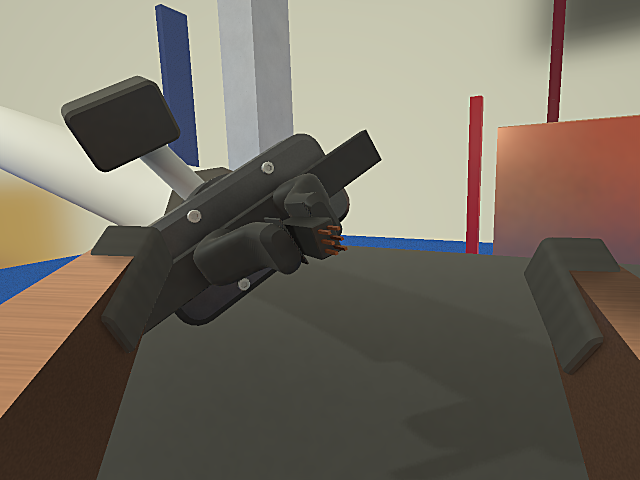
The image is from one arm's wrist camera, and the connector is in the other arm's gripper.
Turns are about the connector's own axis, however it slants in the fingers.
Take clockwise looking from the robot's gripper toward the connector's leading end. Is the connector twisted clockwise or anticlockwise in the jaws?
Anticlockwise

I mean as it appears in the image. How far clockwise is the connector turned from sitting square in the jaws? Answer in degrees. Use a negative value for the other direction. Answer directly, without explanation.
12

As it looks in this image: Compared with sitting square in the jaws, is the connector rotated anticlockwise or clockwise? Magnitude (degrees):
12° clockwise

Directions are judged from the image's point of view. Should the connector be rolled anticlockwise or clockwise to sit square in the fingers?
Anticlockwise
